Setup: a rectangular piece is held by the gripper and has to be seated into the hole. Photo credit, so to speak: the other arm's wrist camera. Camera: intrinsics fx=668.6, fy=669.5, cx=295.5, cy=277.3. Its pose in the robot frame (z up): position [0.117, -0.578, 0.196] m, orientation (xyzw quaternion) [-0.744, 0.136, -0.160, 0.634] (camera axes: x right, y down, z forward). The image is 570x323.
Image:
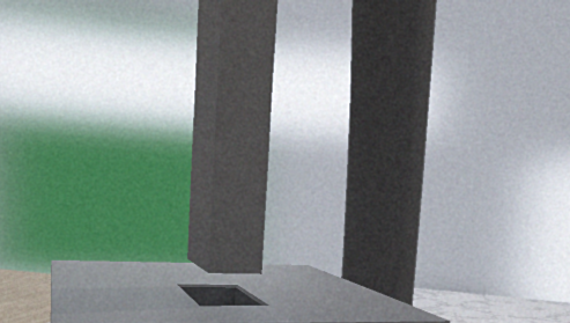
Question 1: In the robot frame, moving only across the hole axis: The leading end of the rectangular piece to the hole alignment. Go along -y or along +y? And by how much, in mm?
1.1 mm +y
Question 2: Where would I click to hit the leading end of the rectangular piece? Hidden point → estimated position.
(222, 266)
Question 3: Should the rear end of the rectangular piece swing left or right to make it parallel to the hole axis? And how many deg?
0°
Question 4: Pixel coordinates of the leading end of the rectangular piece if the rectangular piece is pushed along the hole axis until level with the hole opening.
(221, 295)
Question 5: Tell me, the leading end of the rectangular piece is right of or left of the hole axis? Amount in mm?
0.2 mm right
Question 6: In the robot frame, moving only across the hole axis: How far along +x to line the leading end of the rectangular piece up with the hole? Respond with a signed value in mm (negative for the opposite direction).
+0.2
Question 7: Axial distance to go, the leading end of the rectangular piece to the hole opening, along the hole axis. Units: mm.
8.2 mm
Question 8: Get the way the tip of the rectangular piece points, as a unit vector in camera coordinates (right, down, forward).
[-0.07, 0.99, 0.14]
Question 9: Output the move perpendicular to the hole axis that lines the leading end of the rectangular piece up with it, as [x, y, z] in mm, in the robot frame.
[0.2, 1.1, 0.0]
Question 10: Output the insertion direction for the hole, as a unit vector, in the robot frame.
[0.00, 0.00, -1.00]
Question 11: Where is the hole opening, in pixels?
(220, 294)
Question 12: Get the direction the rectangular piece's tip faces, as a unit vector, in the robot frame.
[0.00, 0.00, -1.00]
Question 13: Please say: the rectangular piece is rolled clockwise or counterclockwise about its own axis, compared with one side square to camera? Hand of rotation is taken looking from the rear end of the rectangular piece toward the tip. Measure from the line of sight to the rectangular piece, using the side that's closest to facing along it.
counterclockwise
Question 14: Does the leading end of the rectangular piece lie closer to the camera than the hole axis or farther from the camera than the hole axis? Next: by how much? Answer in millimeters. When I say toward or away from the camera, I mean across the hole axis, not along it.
1.1 mm closer
